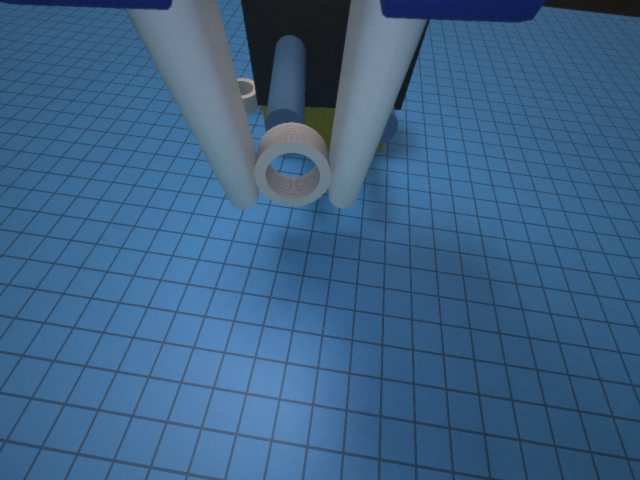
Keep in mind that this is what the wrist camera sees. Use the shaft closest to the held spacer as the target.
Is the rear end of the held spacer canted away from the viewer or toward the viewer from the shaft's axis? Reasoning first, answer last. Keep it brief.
If it were straight, the held spacer would be seen about 42° from end-on
It's seen about 31° from end-on
Its rear end leans 42 - 31 = 11° toward the viewer, so its leading end points away from the viewer
Answer: toward

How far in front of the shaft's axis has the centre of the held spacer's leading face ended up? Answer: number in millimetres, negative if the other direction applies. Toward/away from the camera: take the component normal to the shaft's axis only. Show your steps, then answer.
Leading end at (293, 156), shaft at (284, 126)
Gap along the axis ≈ 5.3 mm
Pushed straight on, it lands at (293, 145)
Its miss has a component of 17.7 px away from the viewer
Scale that way ≈ 2.53 px/mm
Offset = 17.7 / 2.53 = 7.0 mm
Answer: -7.0

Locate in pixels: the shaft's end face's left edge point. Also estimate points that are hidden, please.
(265, 124)

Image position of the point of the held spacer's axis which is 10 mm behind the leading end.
(293, 173)

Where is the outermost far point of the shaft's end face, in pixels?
(284, 142)

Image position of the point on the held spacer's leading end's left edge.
(257, 153)

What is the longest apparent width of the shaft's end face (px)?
40

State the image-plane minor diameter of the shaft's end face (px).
33

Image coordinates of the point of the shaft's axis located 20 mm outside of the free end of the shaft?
(281, 172)

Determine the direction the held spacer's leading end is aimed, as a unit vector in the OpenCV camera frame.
[-0.06, -0.74, 0.67]

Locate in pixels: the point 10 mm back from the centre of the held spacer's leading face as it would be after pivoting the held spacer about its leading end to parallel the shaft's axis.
(292, 179)

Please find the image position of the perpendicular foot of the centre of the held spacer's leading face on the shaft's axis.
(284, 137)
